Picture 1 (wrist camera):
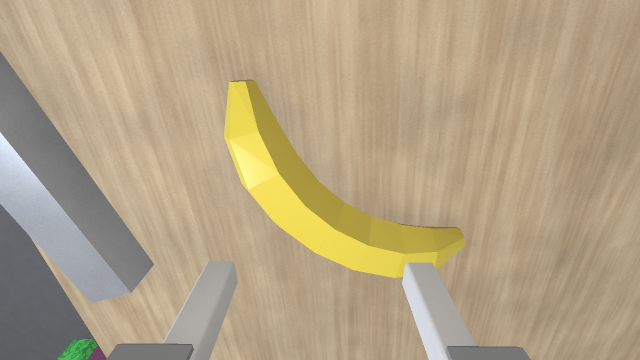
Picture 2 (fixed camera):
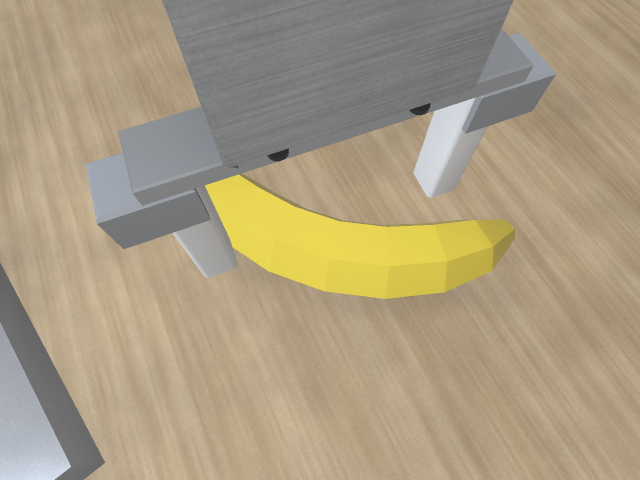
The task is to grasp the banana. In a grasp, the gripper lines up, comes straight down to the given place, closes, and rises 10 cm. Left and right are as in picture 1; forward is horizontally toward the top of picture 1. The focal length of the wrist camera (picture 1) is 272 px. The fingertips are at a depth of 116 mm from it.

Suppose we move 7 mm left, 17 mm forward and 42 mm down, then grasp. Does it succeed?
Yes

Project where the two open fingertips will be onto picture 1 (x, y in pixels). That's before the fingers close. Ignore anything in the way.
(241, 192) and (372, 193)

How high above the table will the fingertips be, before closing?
9 mm

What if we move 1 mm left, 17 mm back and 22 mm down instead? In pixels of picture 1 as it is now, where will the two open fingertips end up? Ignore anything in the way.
(251, 266) and (386, 267)

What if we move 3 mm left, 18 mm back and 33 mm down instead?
(251, 254) and (377, 255)

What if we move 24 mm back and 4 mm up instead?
(240, 320) and (399, 321)

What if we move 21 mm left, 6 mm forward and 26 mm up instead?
(148, 316) and (363, 318)
